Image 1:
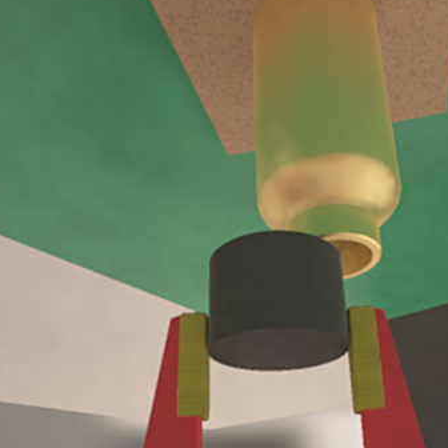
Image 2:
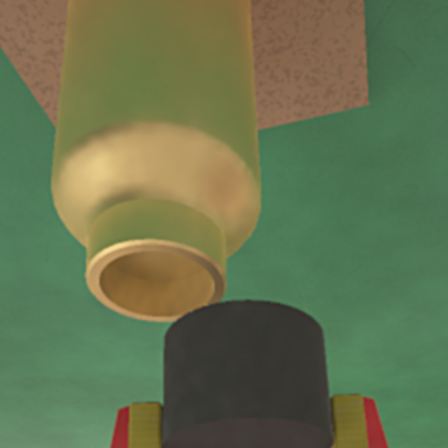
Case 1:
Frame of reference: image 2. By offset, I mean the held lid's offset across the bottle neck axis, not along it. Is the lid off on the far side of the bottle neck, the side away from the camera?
Yes
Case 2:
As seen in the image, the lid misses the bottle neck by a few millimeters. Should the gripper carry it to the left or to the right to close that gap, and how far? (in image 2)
To the left, 17 mm
